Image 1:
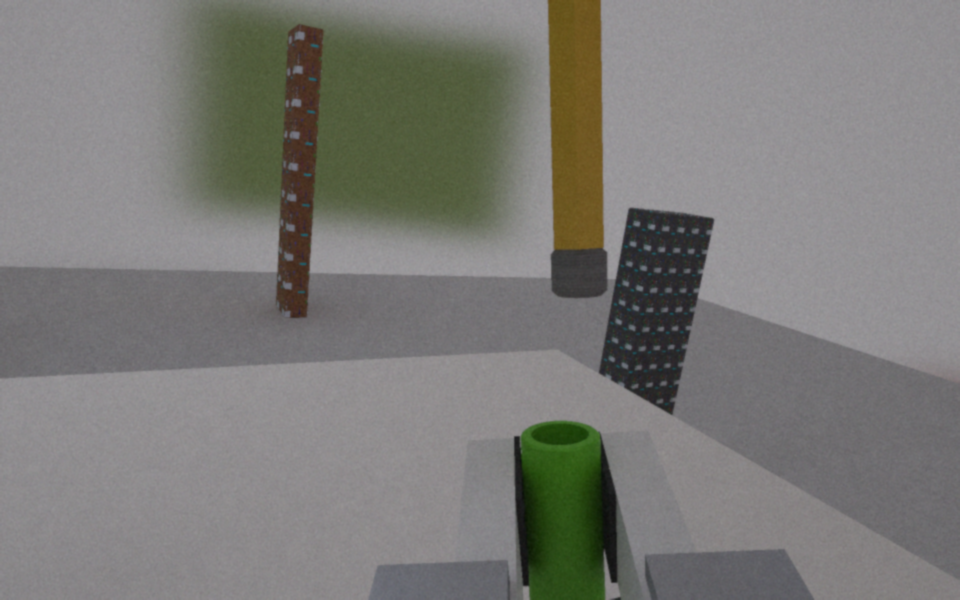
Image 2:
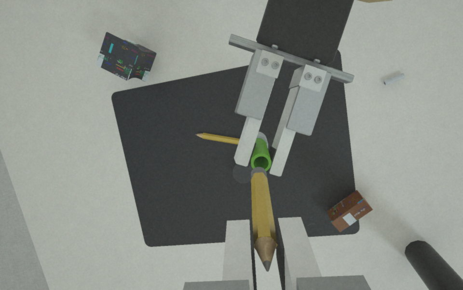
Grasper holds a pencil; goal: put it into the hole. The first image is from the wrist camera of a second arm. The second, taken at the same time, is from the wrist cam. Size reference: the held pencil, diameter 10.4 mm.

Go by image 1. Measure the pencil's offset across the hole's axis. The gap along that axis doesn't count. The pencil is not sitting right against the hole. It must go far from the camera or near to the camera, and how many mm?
Far from the camera, by 2 mm.
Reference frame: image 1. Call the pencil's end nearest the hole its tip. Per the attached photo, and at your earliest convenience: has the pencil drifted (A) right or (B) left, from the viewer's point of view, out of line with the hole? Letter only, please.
A
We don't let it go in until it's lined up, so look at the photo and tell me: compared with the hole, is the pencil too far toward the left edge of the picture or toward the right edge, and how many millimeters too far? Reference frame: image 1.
Toward the right edge, 5 mm
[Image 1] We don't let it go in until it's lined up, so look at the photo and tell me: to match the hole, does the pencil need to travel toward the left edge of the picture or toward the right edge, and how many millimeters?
Toward the left edge, 5 mm
